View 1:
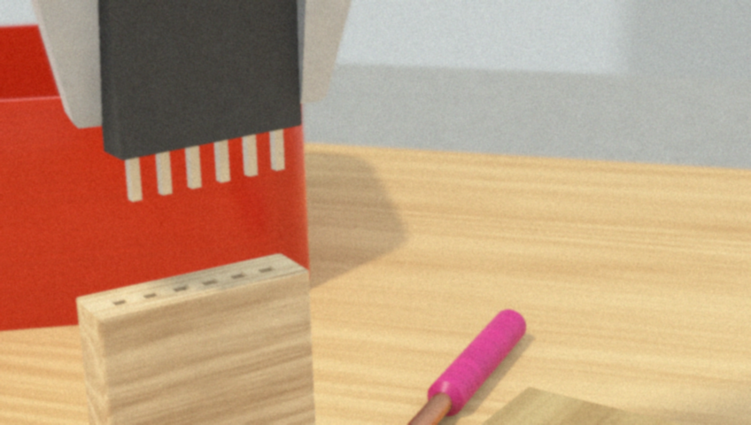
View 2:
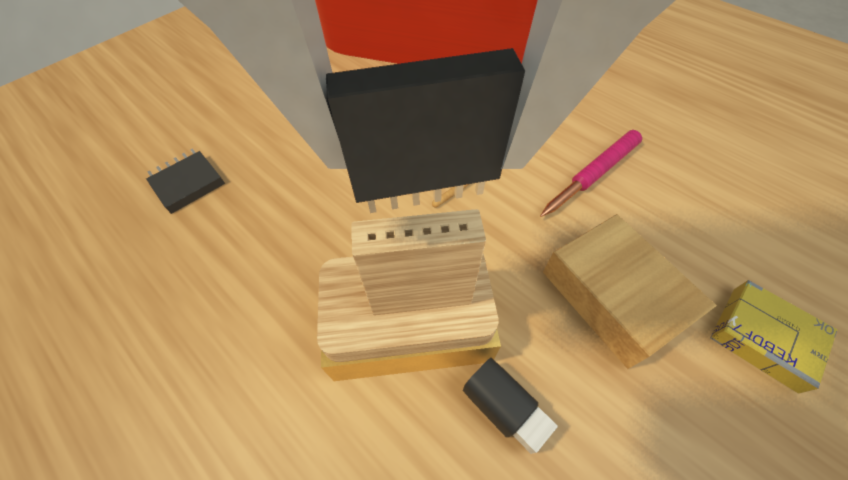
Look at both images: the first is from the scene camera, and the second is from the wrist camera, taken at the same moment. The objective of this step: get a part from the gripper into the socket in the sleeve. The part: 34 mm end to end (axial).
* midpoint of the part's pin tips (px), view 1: [209, 183]
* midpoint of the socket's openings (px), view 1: [195, 284]
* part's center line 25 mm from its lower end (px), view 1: [198, 25]
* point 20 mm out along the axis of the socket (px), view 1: [186, 165]
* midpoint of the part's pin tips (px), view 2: [426, 201]
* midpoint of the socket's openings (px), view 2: [417, 231]
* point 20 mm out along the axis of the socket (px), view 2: [415, 184]
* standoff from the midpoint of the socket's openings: 17 mm
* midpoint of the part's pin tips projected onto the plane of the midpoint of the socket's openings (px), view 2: [427, 240]
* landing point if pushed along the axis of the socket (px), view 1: [216, 287]
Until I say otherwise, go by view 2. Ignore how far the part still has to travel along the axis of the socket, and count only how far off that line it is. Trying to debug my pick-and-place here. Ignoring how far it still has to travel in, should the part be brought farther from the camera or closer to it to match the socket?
Farther
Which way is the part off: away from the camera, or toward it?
toward
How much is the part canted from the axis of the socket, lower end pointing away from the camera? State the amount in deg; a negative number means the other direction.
1
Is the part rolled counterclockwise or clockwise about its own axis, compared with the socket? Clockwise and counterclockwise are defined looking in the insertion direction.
counterclockwise
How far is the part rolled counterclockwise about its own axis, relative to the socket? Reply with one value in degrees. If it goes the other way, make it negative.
5
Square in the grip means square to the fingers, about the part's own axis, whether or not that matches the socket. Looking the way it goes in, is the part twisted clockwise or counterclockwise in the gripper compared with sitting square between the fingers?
It's twisted counterclockwise in the gripper.
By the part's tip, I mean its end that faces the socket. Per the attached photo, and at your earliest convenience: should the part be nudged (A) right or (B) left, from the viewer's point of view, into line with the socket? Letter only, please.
B
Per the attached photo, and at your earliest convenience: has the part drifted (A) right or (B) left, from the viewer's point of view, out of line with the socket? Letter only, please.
A
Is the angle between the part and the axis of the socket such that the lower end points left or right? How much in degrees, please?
0°
